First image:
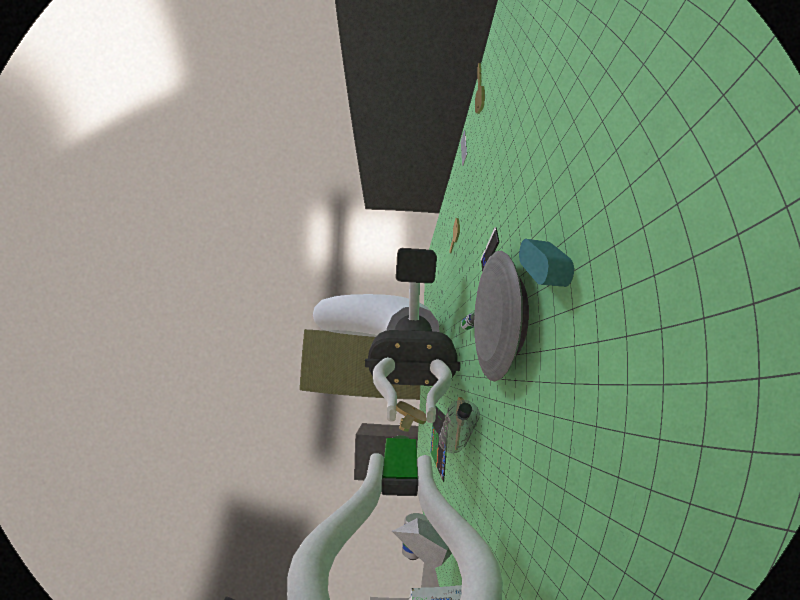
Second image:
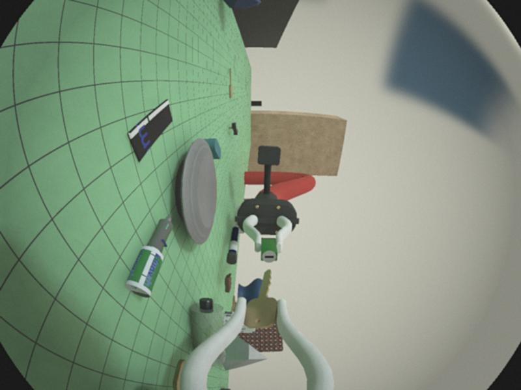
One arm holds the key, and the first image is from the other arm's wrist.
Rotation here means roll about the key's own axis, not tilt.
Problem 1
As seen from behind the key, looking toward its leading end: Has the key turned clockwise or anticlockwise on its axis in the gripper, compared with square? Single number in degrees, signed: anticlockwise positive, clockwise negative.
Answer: 26

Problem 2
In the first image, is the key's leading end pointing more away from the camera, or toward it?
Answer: Toward
